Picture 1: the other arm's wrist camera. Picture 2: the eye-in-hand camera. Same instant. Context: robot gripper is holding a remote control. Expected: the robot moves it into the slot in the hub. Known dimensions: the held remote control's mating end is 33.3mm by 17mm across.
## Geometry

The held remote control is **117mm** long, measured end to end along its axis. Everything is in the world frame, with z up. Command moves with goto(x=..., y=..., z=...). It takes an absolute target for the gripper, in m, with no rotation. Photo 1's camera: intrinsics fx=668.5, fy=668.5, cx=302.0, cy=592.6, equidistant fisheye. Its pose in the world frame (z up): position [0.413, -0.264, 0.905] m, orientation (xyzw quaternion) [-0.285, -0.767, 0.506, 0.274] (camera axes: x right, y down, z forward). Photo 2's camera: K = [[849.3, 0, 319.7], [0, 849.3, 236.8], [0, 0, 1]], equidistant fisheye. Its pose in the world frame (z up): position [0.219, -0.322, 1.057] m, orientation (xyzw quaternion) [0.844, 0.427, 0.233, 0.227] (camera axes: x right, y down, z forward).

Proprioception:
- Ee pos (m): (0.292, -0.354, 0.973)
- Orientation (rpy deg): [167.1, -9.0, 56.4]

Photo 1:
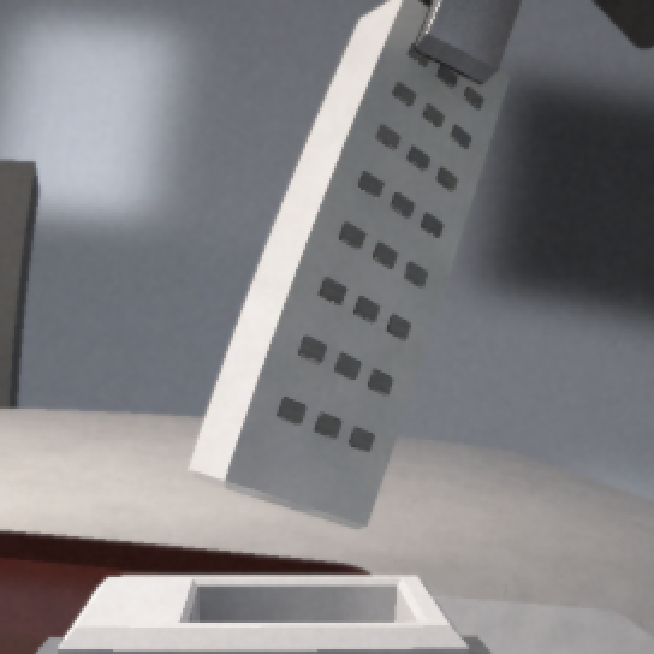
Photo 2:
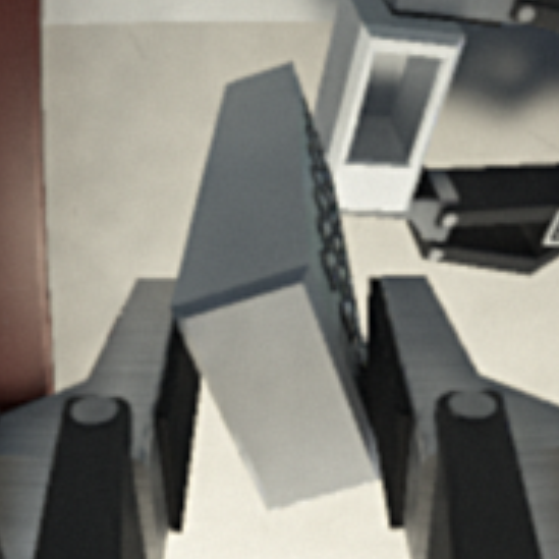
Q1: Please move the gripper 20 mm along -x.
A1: goto(x=0.272, y=-0.354, z=0.973)
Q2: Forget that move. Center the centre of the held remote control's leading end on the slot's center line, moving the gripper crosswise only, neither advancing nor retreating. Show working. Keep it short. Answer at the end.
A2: Now at (0.292, -0.354, 0.973)
Move by (0.019, 0.025, 0.001)
x: 0.292 + 0.019 = 0.311
y: -0.354 + 0.025 = -0.329
z: 0.973 + 0.001 = 0.974
So: goto(x=0.311, y=-0.329, z=0.974)
